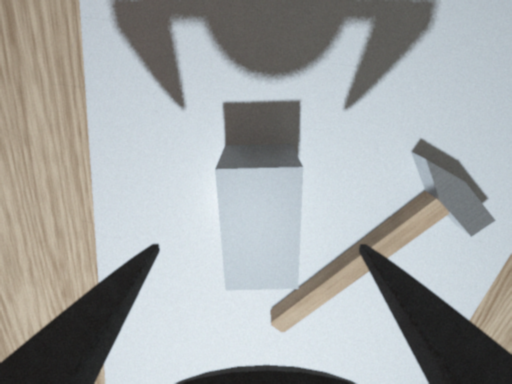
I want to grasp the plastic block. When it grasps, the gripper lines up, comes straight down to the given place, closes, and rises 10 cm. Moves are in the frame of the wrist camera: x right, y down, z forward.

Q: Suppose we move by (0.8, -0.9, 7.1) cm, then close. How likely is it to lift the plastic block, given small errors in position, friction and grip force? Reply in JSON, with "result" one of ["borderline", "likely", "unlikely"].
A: {"result": "likely"}

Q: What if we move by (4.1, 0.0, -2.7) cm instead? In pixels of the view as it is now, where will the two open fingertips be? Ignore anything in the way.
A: (238, 260) and (485, 261)

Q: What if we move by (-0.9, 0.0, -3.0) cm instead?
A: (111, 261) and (364, 262)

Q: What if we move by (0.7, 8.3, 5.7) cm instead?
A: (197, 348) and (340, 349)

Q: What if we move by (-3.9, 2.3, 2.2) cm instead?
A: (105, 280) and (277, 280)

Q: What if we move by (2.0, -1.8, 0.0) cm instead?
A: (198, 211) and (398, 212)

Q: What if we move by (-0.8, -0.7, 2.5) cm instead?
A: (160, 226) and (330, 227)

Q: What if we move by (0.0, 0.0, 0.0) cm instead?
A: (159, 246) and (359, 247)
